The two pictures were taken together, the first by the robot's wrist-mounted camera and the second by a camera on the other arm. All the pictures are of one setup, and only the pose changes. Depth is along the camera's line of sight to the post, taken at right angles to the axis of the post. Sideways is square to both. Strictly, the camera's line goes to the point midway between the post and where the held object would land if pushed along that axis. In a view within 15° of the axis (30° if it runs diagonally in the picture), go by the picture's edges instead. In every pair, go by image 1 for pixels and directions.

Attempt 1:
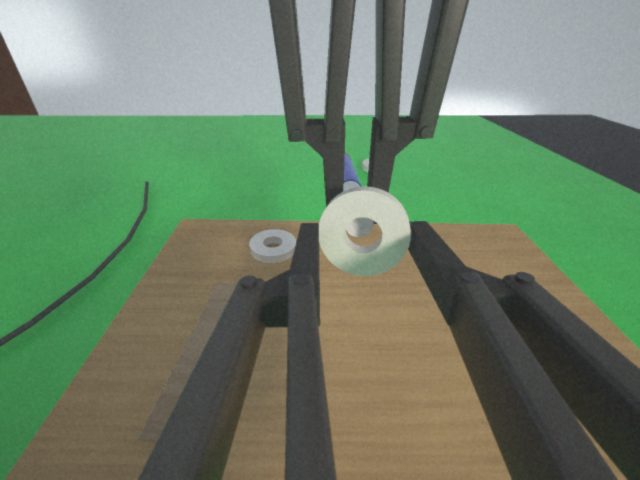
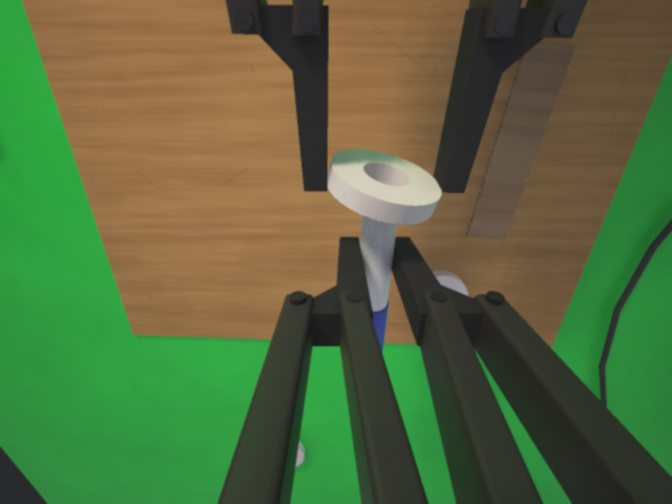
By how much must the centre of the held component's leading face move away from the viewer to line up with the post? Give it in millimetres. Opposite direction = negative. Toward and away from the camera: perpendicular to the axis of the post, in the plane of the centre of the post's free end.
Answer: 1
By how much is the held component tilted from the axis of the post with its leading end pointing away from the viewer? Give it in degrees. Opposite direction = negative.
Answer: 10
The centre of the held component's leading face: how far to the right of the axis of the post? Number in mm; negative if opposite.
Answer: 1
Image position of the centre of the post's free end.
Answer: [359, 224]

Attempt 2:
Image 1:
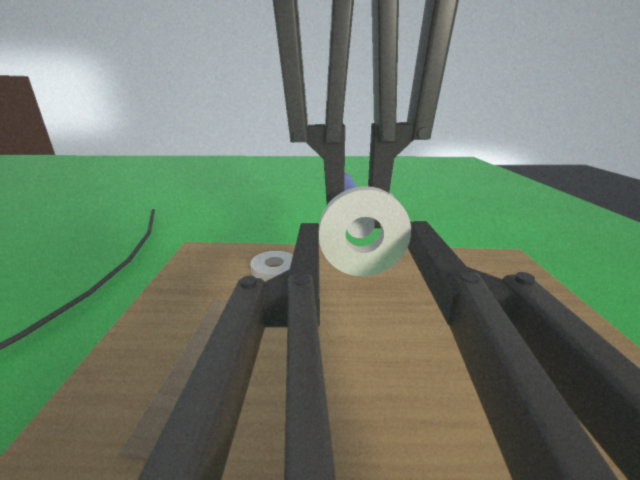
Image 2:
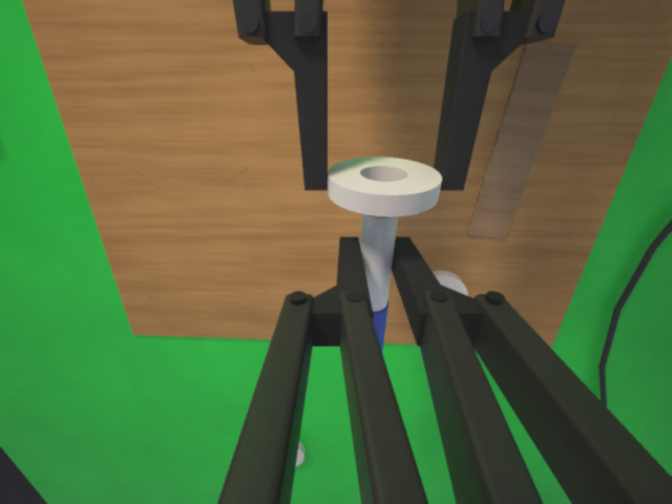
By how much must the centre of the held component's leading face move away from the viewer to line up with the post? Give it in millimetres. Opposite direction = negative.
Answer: 0
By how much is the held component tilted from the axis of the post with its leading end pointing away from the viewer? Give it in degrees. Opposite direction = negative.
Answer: 0
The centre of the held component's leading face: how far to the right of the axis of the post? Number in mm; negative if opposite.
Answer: 0
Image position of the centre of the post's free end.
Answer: [360, 224]

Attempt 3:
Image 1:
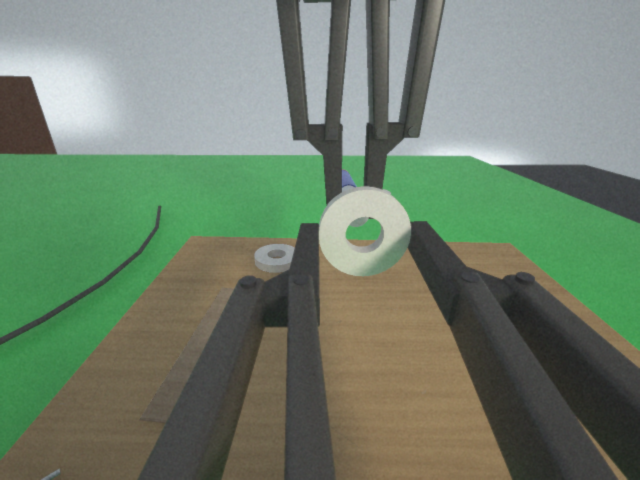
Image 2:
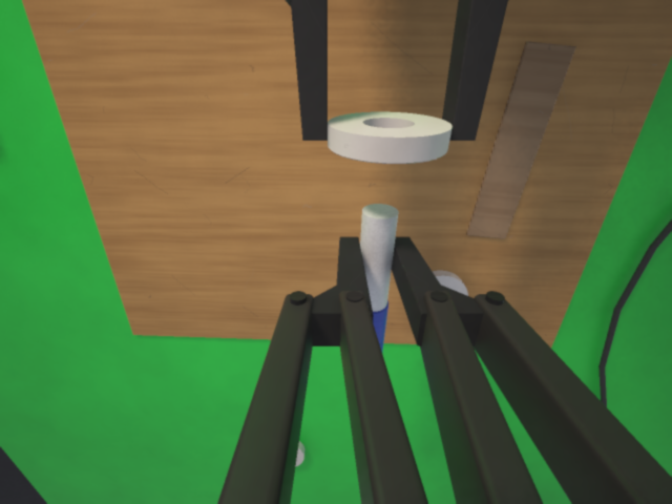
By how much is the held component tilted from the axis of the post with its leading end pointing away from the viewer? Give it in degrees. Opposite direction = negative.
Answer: 0
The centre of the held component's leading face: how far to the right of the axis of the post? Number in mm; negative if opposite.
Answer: 0
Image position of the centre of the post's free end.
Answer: [356, 214]

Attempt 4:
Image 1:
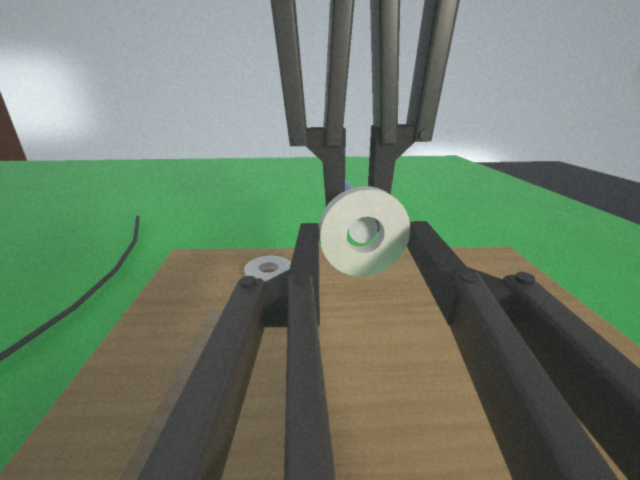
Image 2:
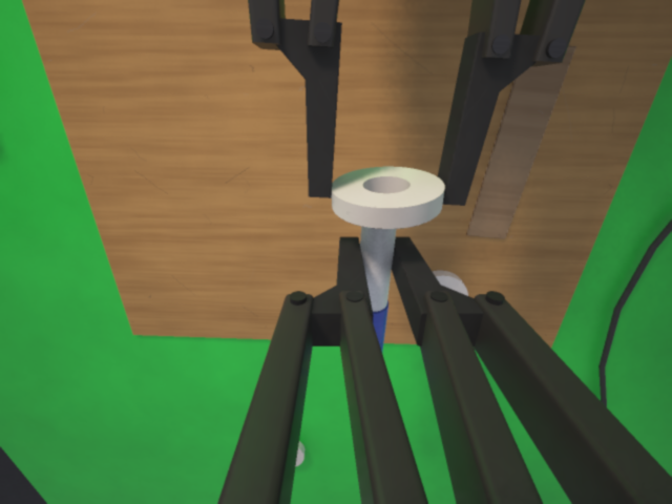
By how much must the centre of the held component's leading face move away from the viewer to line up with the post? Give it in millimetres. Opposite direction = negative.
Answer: 2
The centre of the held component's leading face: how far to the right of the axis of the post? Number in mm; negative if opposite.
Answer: -1
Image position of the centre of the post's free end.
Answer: [363, 229]
